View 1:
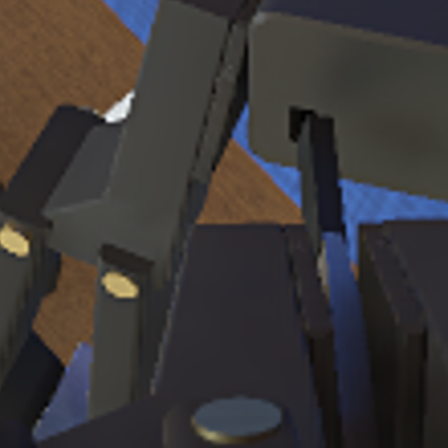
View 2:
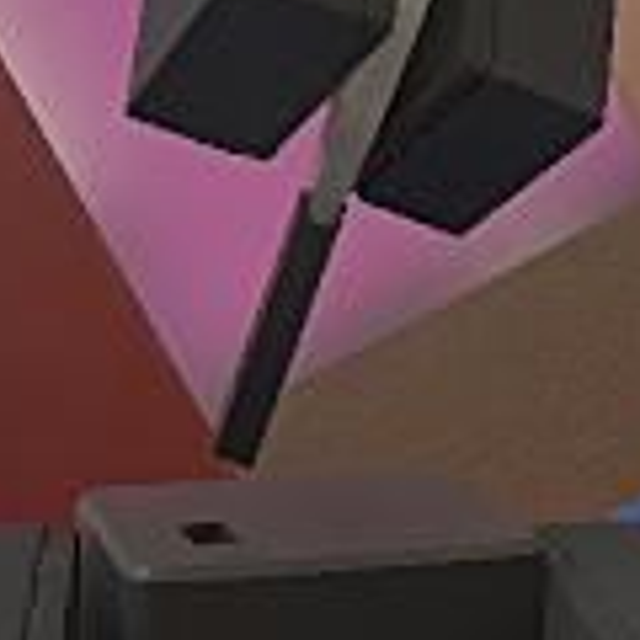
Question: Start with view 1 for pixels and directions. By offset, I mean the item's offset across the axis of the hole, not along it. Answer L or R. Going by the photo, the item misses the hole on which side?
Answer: R

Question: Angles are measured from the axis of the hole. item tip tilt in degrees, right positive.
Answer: -20

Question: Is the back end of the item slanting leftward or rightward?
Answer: It slants rightward.

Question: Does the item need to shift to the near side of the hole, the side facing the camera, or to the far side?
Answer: far

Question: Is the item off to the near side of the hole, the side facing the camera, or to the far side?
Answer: near
